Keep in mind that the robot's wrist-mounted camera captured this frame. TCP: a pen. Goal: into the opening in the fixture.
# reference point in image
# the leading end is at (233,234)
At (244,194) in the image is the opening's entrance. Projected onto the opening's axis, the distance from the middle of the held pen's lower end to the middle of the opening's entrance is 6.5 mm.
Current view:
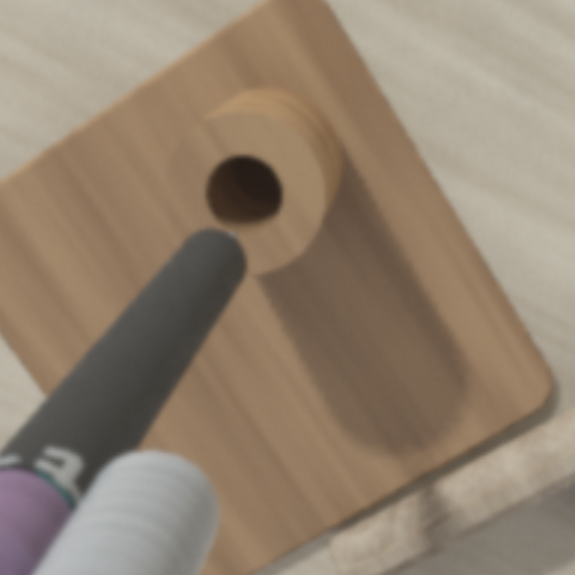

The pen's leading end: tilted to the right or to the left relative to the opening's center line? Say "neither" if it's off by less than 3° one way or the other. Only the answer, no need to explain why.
neither
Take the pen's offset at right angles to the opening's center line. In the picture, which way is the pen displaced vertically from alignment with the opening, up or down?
Down
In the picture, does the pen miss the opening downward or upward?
It misses downward in the picture.
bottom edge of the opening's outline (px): (245,233)
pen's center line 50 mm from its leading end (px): (161,331)
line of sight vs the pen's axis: 14°
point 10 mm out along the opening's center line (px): (233,207)
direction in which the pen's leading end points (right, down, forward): [0.07, -0.38, 0.92]
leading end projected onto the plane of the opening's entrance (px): (240,225)
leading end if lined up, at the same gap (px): (237,202)
